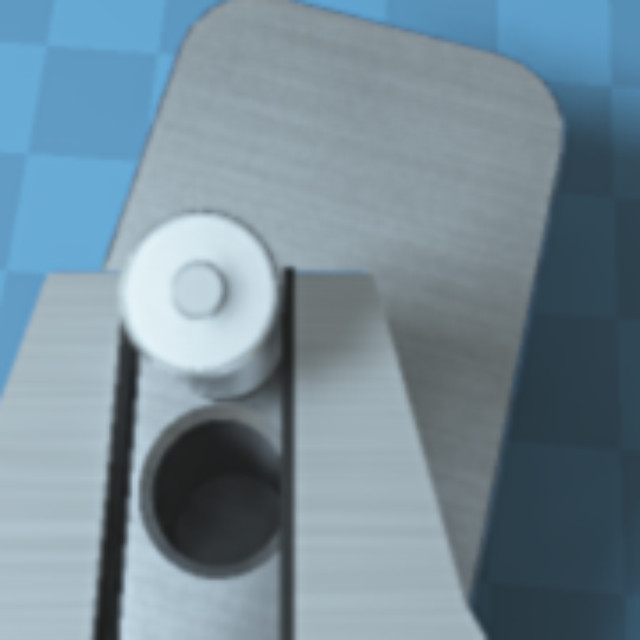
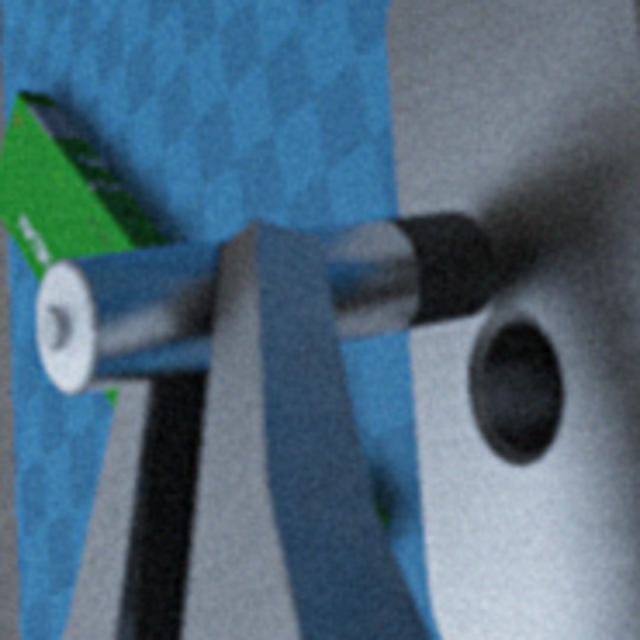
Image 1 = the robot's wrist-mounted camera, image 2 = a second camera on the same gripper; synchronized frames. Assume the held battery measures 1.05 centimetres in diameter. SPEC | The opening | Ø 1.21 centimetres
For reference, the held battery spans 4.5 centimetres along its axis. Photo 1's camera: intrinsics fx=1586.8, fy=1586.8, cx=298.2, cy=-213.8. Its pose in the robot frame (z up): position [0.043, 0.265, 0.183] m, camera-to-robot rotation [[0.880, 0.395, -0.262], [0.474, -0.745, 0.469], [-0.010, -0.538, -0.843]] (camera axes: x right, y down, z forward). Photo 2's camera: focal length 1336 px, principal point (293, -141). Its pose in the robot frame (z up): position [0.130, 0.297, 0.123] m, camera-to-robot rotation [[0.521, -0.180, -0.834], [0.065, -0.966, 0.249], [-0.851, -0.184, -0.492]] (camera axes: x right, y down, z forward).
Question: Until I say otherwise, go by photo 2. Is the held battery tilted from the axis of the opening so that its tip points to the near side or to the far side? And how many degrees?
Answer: Far side, 4°

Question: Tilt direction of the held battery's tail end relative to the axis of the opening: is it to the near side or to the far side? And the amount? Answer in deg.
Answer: Near side, 4°
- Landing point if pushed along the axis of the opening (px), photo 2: (482, 264)

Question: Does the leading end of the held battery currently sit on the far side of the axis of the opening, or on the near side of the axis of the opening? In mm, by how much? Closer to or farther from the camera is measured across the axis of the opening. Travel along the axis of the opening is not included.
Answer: Far side, 4.2 mm
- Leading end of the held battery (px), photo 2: (461, 263)

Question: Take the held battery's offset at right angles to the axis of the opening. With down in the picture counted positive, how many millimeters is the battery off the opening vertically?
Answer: -11.3 mm
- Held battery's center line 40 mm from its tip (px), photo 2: (107, 319)
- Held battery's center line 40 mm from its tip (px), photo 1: (202, 297)
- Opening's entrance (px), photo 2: (513, 386)
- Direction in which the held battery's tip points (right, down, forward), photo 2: [0.80, 0.06, 0.59]
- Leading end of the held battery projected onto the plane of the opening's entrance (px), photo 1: (228, 347)
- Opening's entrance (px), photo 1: (219, 489)

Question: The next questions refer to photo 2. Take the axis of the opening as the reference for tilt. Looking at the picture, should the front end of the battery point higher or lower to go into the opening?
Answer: lower

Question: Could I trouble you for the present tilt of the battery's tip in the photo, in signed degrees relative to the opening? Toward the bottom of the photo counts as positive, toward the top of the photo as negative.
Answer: -8°
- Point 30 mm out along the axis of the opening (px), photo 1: (197, 420)
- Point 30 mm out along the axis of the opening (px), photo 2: (241, 389)
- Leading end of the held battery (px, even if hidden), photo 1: (227, 340)

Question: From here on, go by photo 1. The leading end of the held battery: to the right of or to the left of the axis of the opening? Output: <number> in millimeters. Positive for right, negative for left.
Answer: 0.5
